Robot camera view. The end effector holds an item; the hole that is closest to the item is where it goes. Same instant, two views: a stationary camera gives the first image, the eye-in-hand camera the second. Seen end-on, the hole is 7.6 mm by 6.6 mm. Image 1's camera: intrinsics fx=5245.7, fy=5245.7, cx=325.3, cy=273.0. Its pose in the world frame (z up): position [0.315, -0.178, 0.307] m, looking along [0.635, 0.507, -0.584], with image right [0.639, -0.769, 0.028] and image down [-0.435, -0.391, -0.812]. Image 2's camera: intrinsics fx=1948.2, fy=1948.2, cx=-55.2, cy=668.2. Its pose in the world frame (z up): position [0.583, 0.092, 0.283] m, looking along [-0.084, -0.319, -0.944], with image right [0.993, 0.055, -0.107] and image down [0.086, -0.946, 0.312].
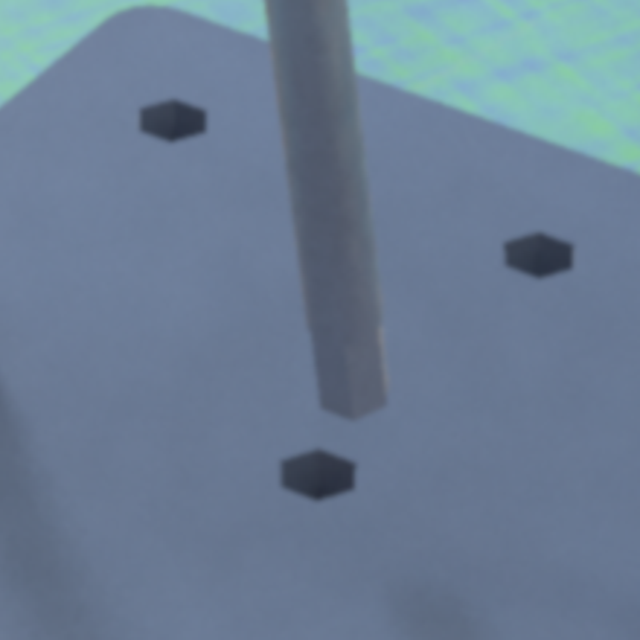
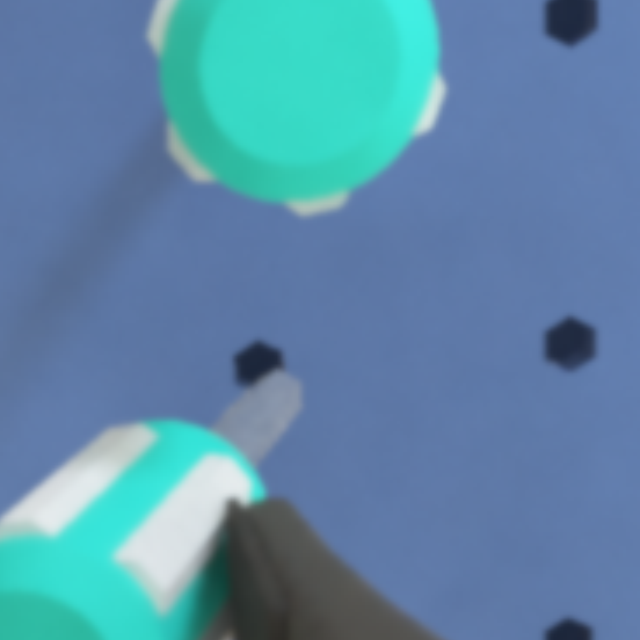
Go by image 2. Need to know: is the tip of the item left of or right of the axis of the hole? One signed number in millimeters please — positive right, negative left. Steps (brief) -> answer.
Tip at (279, 394), hole at (259, 368)
Gap along the axis ≈ 8.3 mm
Pushed straight in, it lands at (275, 383)
Its miss has a component of 17.1 px right
Scale that way ≈ 7.65 px/mm
Offset = 17.1 / 7.65 = 2.2 mm
=> 2.2

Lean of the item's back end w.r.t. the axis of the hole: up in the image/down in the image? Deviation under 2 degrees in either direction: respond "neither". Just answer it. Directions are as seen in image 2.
neither

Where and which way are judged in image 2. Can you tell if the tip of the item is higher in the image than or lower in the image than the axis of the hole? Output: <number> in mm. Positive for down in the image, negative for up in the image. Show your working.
Tip at (279, 394), hole at (259, 368)
Gap along the axis ≈ 8.3 mm
Pushed straight in, it lands at (275, 383)
Its miss has a component of 15.2 px down in the image
Scale that way ≈ 7.55 px/mm
Offset = 15.2 / 7.55 = 2.0 mm
=> 2.0

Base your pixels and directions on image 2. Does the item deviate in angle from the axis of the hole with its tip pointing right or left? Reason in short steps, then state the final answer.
Tip at (279, 394)
50 mm back along its center line: (199, 485)
If it were straight, that would be at (305, 481)
The difference has a component of 104.9 px left
At about 9.65 px/mm, that's 104.9 / 9.65 = 10.9 mm
Its back end leans asin(10.9 / 50) = 13° that way, so its tip points right
=> right

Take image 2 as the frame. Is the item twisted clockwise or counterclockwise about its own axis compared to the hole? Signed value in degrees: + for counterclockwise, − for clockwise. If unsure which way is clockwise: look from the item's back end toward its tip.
0

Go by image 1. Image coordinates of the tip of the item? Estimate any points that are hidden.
(354, 395)

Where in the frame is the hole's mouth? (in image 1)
(318, 474)

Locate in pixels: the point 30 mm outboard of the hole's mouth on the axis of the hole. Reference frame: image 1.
(327, 194)

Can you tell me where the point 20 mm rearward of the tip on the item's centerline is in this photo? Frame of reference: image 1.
(334, 237)

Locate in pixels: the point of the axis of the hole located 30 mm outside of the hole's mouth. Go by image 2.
(270, 410)

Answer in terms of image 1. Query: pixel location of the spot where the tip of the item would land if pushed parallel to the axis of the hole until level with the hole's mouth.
(351, 471)

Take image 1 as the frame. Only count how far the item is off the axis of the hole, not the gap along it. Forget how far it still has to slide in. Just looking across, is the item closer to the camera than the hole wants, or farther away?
farther away
